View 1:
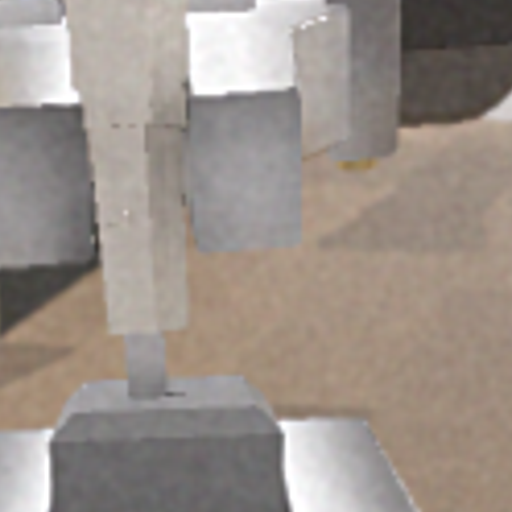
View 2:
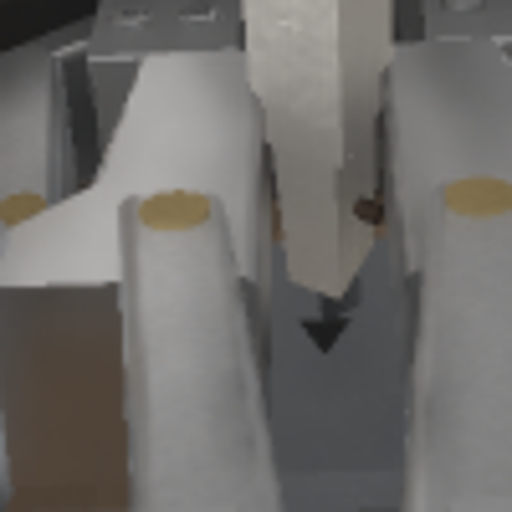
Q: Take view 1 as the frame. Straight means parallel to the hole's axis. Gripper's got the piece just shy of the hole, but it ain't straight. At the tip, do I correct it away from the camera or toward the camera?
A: Away
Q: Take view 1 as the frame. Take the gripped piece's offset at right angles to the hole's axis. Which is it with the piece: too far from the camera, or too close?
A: Too close to the camera, 2.5 mm.
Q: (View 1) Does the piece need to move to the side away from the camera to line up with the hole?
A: Yes
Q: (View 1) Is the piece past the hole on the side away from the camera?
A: No
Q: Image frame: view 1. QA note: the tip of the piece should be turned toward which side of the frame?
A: Left
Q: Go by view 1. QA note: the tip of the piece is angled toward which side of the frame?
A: Right
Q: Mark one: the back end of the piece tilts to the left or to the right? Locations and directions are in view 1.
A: left
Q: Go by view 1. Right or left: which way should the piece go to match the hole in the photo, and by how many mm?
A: Right, 0.8 mm
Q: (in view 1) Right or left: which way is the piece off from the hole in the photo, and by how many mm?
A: Left, 0.8 mm
